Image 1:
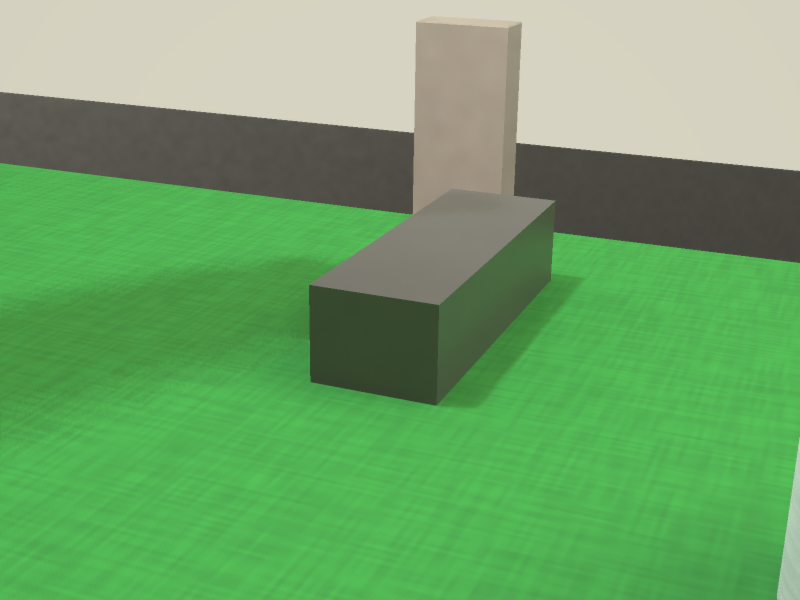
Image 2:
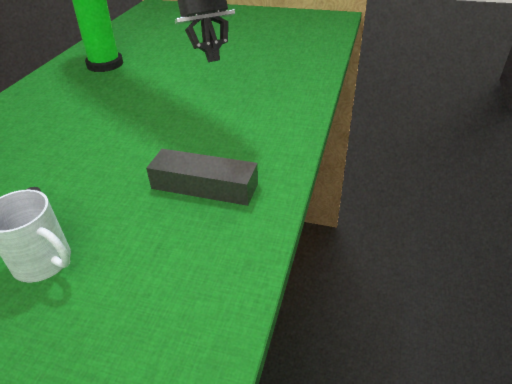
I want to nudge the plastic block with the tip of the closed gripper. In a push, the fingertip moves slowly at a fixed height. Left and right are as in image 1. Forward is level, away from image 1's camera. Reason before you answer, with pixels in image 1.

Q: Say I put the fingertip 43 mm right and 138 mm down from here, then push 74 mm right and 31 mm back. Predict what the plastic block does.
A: Center of mass: (445, 282)
Path: (313, 245) to (469, 267)
Looking along the push, its line passes 7 mm left of the center of mass.
Pushing on the left turns it clockwise.
Answer: It slides, and turns clockwise by about 20° (seen from above).
